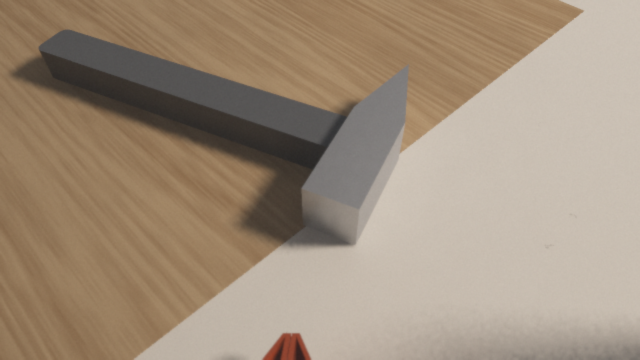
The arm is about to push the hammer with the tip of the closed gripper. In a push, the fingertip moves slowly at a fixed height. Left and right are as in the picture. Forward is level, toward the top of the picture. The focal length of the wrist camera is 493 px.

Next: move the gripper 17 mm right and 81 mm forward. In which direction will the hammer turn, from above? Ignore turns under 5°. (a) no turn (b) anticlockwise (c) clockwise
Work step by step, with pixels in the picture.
The push goes from (291, 348) to (338, 164).
In the picture, it goes mostly up.
The center of mass is at (342, 148).
The push's line passes through the center of mass.
Pushing up, through the center of mass, slides it with almost no turn.
Answer: a

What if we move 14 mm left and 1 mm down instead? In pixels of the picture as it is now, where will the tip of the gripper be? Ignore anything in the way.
(247, 349)

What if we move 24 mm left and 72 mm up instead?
(164, 214)
